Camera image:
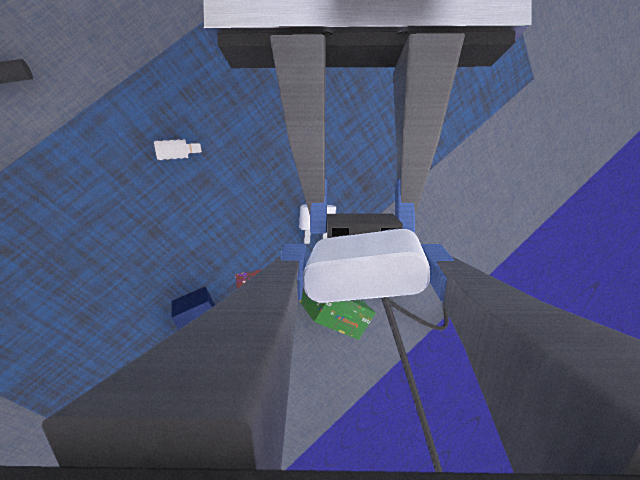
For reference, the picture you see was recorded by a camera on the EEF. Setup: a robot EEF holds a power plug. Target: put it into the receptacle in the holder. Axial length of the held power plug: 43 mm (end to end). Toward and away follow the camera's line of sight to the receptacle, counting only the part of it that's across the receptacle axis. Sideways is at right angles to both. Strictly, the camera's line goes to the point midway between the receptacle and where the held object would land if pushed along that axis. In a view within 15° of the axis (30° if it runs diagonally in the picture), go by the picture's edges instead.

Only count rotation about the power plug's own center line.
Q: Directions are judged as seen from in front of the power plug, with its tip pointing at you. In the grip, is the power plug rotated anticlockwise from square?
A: no
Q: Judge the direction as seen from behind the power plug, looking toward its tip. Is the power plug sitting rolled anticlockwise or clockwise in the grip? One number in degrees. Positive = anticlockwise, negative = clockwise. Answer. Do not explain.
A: 10
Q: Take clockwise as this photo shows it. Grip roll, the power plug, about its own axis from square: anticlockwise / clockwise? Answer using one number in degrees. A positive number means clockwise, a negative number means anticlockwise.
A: -10
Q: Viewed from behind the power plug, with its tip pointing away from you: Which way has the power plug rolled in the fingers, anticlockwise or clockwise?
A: anticlockwise
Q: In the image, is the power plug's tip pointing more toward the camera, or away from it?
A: away
